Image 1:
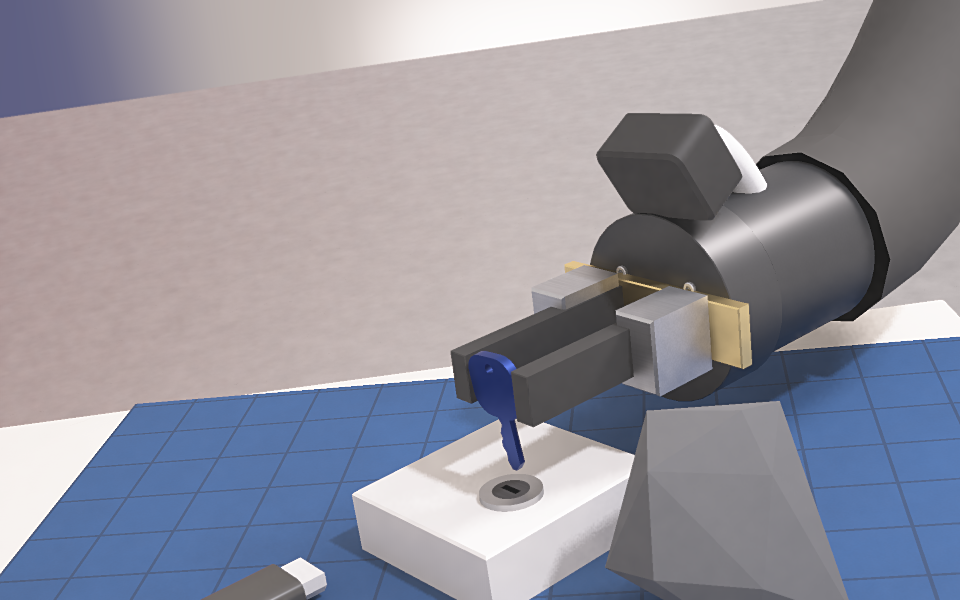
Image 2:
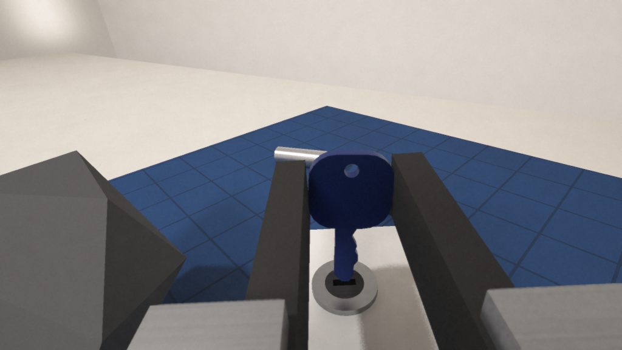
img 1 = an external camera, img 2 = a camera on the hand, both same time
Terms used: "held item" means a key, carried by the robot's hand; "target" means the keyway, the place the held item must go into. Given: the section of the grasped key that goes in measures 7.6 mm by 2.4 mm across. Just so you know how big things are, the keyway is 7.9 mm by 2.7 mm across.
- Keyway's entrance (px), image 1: (510, 489)
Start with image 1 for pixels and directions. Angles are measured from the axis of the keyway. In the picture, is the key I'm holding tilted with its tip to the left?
No
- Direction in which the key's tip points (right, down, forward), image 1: [0.22, 0.92, 0.33]
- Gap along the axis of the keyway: 6.4 mm
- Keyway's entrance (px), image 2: (344, 282)
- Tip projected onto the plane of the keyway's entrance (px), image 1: (519, 484)
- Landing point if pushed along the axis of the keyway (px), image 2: (345, 292)
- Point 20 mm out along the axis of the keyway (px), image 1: (503, 438)
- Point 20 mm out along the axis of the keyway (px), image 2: (343, 237)
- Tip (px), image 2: (345, 278)
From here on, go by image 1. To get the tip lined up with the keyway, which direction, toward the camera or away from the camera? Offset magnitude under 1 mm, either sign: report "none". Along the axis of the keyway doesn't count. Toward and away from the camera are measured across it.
Toward
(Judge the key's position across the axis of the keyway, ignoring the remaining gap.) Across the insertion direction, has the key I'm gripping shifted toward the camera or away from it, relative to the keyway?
It has shifted away from the camera.
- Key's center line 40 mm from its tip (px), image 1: (492, 365)
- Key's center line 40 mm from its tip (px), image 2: (351, 166)
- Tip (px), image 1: (517, 468)
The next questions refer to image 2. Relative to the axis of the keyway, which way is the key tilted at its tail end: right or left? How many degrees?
Right, 3 deg
